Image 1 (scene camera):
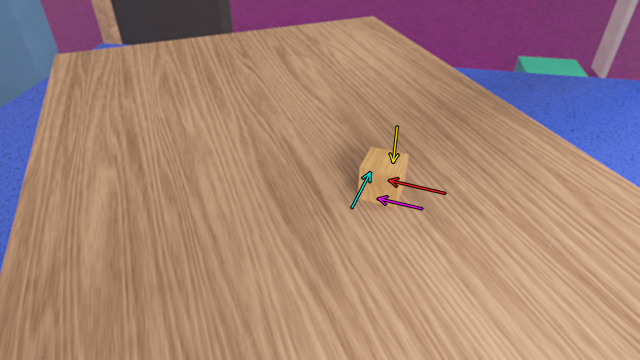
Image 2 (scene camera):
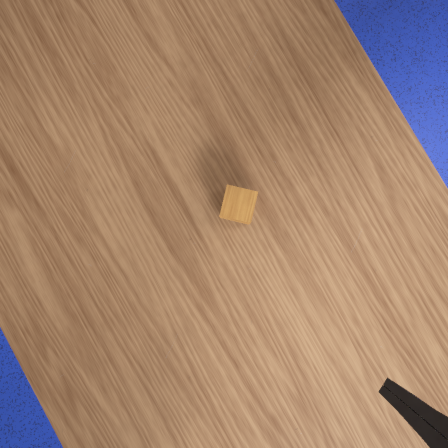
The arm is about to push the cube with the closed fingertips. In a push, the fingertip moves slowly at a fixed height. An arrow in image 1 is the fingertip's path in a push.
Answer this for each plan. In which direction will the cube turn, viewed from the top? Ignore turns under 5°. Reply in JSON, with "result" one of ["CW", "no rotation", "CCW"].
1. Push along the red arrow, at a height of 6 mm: {"result": "CCW"}
